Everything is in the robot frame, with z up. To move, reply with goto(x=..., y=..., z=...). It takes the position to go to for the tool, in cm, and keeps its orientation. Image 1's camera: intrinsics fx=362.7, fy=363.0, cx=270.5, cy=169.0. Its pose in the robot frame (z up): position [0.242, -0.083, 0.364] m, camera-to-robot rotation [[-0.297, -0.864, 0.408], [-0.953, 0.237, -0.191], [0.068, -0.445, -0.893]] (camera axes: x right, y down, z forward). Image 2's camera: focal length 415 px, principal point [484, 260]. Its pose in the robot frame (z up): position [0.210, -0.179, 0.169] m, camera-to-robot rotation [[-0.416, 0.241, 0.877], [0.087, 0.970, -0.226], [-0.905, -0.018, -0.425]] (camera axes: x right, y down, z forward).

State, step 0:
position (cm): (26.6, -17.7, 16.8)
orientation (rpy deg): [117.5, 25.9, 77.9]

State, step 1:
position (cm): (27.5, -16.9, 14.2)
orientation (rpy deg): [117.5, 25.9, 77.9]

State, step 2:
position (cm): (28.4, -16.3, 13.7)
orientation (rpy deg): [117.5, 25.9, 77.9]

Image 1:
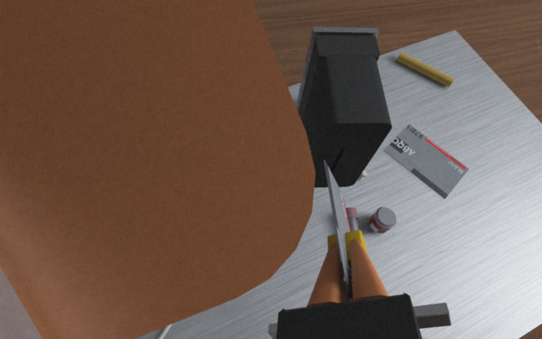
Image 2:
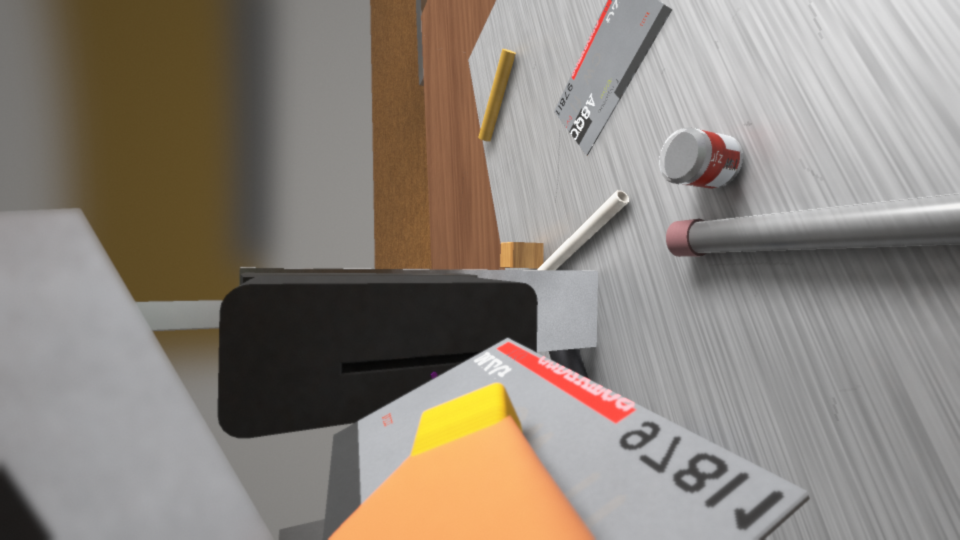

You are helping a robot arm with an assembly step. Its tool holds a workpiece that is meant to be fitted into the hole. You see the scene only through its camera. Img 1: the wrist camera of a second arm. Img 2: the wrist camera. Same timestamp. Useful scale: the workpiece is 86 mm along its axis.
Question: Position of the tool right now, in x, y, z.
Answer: (28.4, -16.3, 13.7)

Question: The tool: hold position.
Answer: goto(x=28.4, y=-16.3, z=13.7)

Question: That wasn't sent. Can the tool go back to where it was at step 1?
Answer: goto(x=27.5, y=-16.9, z=14.2)
